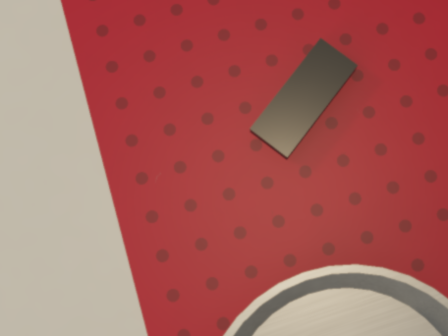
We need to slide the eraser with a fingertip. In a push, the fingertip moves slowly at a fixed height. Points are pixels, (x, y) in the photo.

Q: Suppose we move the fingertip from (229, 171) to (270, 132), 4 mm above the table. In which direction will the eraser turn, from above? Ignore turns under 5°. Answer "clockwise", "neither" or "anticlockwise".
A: neither
